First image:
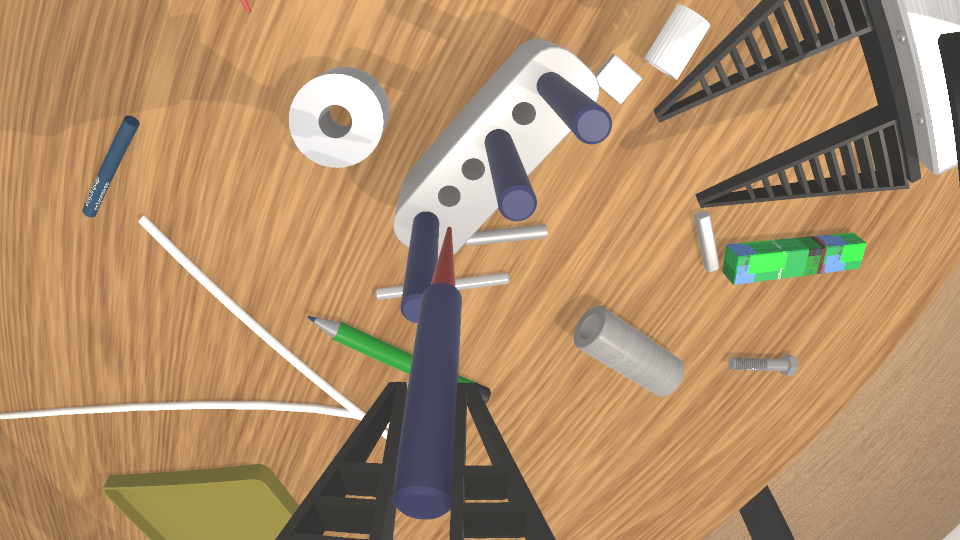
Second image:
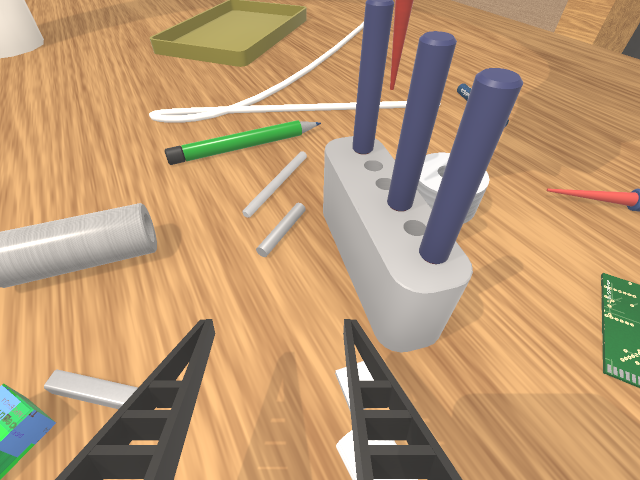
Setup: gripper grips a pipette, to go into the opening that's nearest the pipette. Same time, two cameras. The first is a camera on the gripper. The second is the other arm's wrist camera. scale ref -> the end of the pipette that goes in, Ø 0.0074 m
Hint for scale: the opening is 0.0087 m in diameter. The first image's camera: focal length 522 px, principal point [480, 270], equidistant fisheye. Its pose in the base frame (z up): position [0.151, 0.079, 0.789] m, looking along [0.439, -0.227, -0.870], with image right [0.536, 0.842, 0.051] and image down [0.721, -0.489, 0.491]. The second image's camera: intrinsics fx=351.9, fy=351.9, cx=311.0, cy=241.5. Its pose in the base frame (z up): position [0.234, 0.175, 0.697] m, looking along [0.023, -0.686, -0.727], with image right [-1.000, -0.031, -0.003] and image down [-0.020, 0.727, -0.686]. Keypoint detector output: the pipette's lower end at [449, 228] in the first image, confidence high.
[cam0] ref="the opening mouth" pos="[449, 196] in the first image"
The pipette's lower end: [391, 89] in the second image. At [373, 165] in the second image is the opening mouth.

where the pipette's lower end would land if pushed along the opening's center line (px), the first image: [449, 189]
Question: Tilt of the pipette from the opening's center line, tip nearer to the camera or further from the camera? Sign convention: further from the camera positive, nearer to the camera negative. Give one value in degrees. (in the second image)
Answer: -3.6
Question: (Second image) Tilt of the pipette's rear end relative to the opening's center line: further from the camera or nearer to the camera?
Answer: further
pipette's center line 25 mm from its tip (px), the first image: [444, 270]
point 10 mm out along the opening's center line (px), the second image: [376, 146]
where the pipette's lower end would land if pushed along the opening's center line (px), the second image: [378, 167]
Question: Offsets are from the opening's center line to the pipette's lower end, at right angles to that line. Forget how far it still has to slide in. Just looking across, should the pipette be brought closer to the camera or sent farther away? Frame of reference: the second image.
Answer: farther away
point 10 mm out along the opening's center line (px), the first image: [449, 206]
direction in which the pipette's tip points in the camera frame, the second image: [0.01, 0.73, 0.68]
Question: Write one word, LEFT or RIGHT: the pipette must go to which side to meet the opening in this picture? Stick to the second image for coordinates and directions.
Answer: LEFT
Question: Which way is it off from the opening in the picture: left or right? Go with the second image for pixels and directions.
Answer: Right
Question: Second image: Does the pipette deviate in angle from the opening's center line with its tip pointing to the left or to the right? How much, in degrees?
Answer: 1.2° right
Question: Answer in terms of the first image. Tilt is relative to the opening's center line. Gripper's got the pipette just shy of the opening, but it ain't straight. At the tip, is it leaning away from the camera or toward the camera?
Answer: Toward
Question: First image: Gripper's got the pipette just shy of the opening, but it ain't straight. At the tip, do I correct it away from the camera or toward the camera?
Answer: Away
